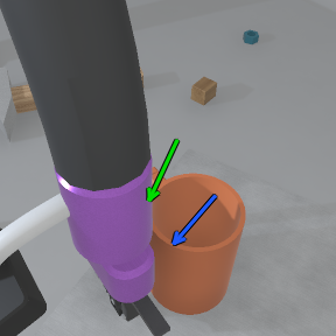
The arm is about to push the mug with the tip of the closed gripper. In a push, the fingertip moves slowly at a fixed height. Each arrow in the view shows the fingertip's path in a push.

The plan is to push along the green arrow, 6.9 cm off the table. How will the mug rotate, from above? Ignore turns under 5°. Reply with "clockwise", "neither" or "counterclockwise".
counterclockwise
